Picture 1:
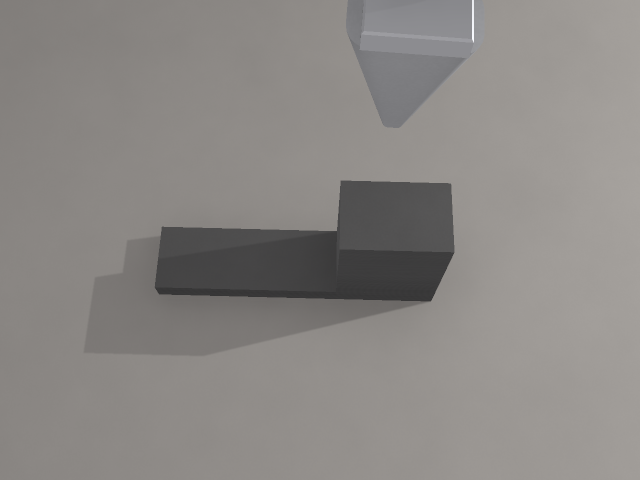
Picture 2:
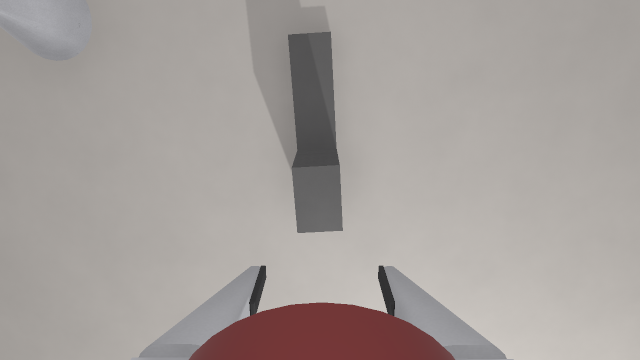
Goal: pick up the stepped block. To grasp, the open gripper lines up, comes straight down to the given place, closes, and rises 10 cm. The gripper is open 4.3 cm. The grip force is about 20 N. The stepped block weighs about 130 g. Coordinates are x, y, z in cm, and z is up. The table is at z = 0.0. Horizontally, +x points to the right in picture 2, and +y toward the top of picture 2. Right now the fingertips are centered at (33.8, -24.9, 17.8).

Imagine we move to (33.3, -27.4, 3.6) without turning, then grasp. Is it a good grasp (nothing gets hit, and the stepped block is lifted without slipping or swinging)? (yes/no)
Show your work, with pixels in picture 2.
Open fingertips: (289, 202) and (343, 202)
Their height above the table: 3.6 cm
Way in: clear.
The fingers overlap it by 3.2 cm from their tips.
Width at the pads: 3.3 cm
Once gripped, the pads press on it head-on.
Weight: about 130 g
Center of mass: (317, 163), 3.0 cm horizontally from the middle of where it's gripped
The pads can hold that.
Answer: yes

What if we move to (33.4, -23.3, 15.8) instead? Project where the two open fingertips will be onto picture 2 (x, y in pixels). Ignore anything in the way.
(263, 212) and (363, 212)

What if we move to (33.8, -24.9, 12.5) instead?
(281, 216) and (362, 216)

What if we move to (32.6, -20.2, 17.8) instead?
(226, 152) and (350, 152)

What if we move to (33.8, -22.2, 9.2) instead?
(286, 154) and (358, 154)

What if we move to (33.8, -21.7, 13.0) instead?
(279, 161) and (366, 161)

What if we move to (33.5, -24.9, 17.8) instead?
(259, 271) and (371, 271)

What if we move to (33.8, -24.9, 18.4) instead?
(263, 279) and (380, 279)

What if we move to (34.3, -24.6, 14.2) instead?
(287, 225) and (376, 225)
